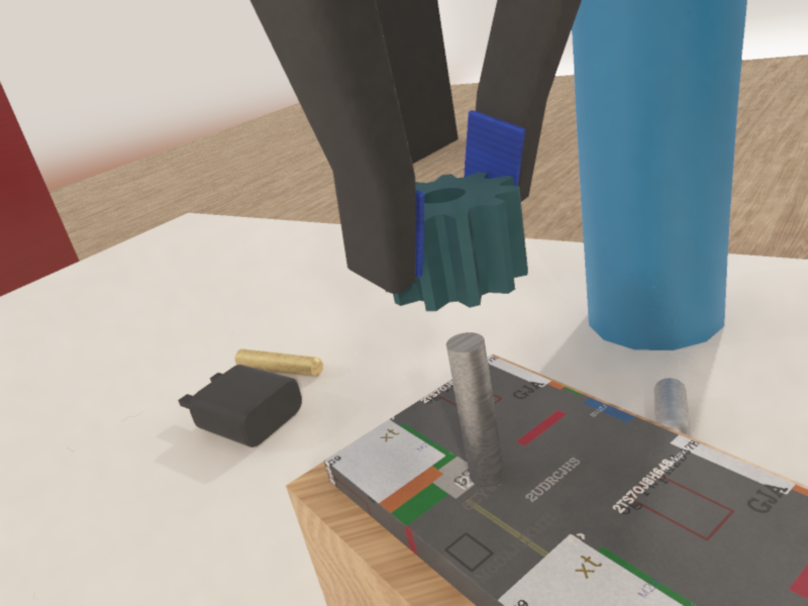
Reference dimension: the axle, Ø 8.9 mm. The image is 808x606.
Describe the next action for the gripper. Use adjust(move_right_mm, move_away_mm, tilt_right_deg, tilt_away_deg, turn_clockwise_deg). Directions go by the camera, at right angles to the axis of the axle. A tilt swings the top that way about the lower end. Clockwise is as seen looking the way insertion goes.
adjust(-0.3, 0.1, 0, 0, 0)

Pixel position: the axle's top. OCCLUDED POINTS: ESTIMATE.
(465, 342)

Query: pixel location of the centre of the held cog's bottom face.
(455, 277)

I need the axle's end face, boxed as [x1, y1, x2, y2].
[446, 332, 484, 352]

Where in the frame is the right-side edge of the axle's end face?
(484, 339)

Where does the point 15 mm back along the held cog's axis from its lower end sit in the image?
(445, 212)

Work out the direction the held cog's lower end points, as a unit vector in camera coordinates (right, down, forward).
[0.18, 0.88, 0.43]

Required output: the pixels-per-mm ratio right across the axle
4.4

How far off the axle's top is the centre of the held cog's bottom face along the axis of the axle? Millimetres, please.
16.5 mm

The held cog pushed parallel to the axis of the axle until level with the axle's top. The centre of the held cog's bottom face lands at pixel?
(466, 342)

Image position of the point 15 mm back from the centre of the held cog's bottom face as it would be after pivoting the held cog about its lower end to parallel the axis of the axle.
(445, 212)
